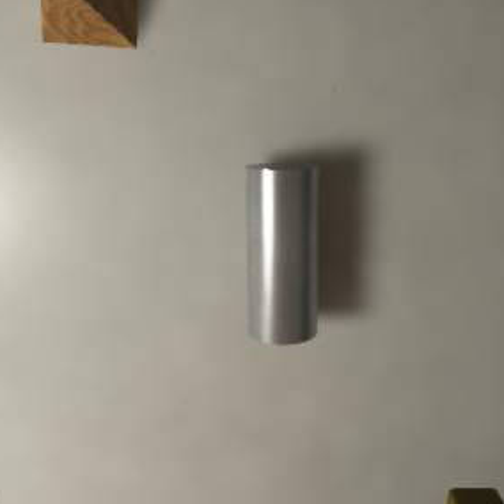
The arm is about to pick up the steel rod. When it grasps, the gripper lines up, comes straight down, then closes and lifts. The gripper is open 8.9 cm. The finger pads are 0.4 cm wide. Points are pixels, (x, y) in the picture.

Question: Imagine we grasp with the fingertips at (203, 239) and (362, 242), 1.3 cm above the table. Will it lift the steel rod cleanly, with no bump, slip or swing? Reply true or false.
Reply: true
